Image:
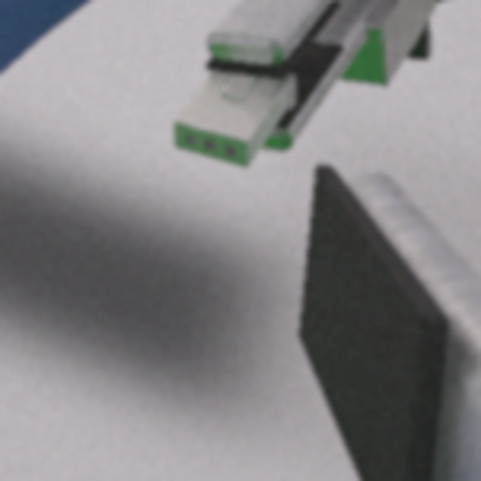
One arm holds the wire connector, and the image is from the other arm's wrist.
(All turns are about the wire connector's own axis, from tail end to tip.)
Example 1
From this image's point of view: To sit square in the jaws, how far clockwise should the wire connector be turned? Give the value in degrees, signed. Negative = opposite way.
-7.5
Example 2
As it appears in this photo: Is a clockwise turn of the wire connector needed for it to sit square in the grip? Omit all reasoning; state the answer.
no
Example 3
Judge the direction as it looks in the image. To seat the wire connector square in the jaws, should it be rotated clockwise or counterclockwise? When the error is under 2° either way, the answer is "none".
counterclockwise
